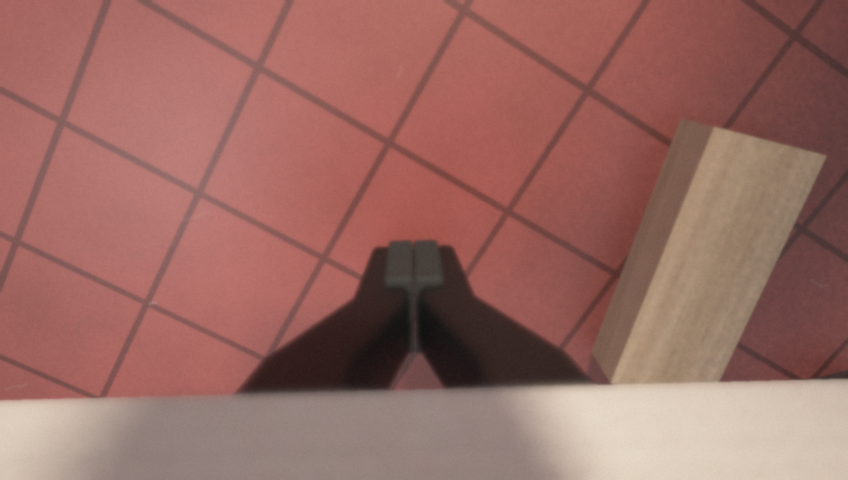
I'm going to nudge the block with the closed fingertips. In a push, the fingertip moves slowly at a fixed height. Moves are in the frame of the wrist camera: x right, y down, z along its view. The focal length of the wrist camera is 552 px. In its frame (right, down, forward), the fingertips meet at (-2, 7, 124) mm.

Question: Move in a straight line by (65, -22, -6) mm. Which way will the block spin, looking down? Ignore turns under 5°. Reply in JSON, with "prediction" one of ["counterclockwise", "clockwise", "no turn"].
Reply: {"prediction": "clockwise"}

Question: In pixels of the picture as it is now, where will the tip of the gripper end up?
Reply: (717, 169)

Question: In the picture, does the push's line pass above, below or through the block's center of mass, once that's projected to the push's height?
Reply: Above it

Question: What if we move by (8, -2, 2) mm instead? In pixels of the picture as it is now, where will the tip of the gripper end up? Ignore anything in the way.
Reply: (450, 264)
